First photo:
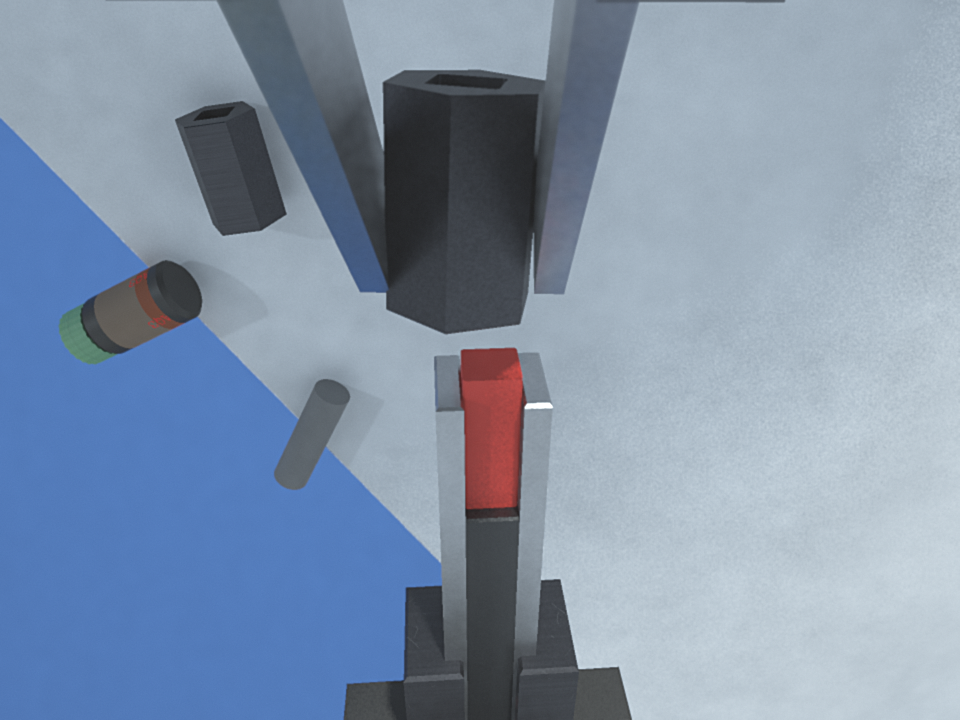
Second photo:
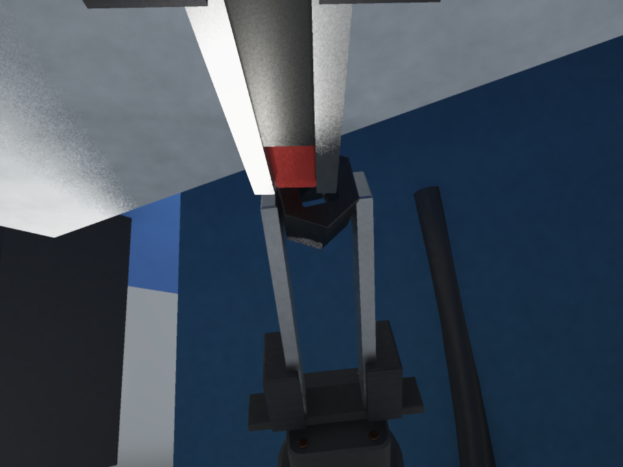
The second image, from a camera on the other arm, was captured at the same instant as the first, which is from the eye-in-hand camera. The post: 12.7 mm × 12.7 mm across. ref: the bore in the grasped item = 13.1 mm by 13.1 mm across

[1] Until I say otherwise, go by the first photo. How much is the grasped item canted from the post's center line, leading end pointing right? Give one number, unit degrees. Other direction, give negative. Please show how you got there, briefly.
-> Leading end at (459, 302)
30 mm back along its center line: (464, 154)
If it were straight, that would be at (457, 157)
The difference has a component of 7.2 px right
At about 5.42 px/mm, that's 7.2 / 5.42 = 1.3 mm
Its back end leans asin(1.3 / 30) = 2° that way, so its leading end points left
Answer: -2

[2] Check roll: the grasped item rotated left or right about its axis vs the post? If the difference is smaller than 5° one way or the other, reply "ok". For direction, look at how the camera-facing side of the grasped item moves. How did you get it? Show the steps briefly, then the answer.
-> Across its leading end, its midline runs from (396, 295) to (524, 309)
Matched to the post, that would run from (394, 301) to (524, 303)
So it's rolled about 13° left
Answer: left

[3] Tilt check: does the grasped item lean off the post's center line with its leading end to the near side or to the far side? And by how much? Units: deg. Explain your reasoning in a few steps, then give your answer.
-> If it were straight, the grasped item would be seen about 61° from end-on
It's seen about 66° from end-on
Its back end leans 66 - 61 = 5° to the far side, so its leading end points to the near side
Answer: near side, 5°
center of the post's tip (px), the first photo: (490, 363)
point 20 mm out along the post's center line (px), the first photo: (491, 281)
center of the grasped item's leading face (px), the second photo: (317, 185)
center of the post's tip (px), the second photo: (296, 168)
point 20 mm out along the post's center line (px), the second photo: (299, 191)
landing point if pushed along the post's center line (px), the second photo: (316, 167)
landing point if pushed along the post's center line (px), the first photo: (460, 364)

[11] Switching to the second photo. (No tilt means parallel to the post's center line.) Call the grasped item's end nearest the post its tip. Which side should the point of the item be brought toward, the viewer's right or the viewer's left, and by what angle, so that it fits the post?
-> The viewer's left, 3°

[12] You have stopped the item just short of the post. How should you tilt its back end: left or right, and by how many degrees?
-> Right, 3°
